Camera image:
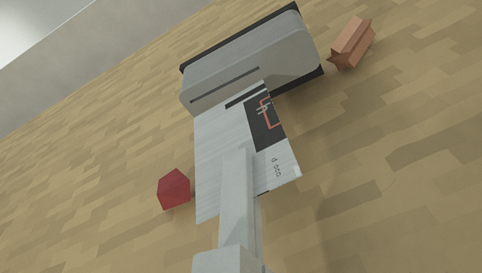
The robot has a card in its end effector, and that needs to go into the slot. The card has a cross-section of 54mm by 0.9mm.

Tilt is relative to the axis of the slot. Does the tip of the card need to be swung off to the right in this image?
Yes.

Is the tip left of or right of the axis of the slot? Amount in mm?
right, 3 mm

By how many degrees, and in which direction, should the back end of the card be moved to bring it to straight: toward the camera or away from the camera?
3.5°, away from the camera

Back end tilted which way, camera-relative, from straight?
Toward the camera.

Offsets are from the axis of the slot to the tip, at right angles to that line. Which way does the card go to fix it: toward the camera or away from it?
Toward the camera, 4 mm.

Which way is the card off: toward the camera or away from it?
Away from the camera, 4 mm.

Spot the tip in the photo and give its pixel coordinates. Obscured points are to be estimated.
(227, 99)

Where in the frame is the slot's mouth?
(223, 85)

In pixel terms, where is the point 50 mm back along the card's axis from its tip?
(236, 148)

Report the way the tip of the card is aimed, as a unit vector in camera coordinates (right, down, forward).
[-0.14, -0.62, 0.77]

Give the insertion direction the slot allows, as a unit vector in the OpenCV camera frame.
[-0.05, -0.67, 0.74]

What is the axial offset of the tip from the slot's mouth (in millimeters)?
10 mm

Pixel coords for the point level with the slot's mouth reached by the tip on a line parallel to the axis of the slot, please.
(227, 90)

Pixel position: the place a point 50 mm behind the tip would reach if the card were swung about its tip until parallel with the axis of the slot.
(228, 152)

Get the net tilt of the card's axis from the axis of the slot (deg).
6.1 degrees
